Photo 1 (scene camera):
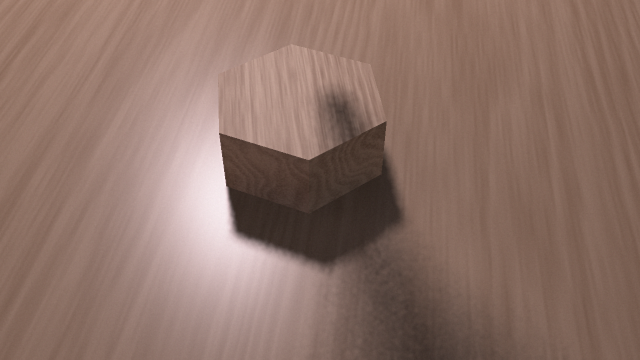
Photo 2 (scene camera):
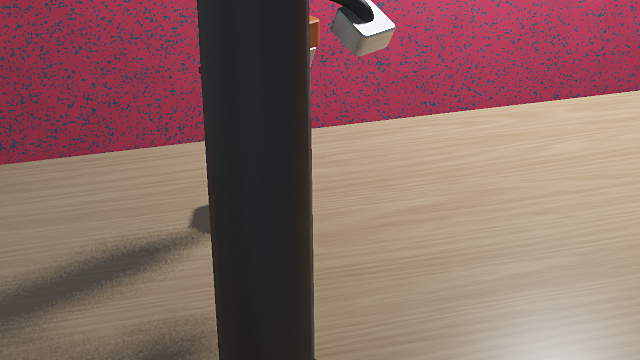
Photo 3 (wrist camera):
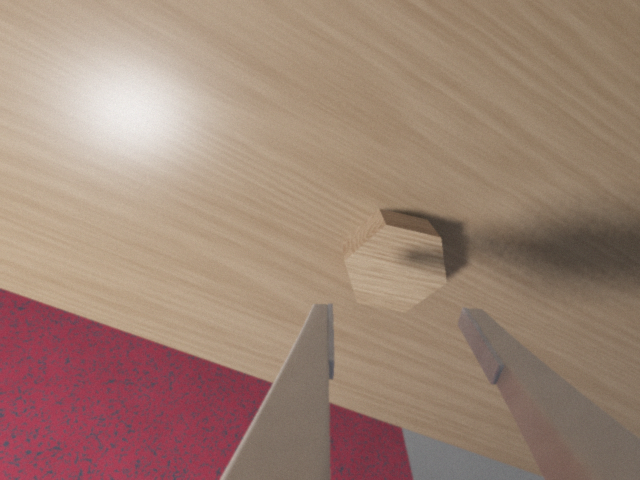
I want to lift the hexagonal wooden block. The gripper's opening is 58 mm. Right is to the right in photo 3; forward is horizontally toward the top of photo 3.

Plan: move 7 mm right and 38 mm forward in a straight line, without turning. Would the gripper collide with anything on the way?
No.
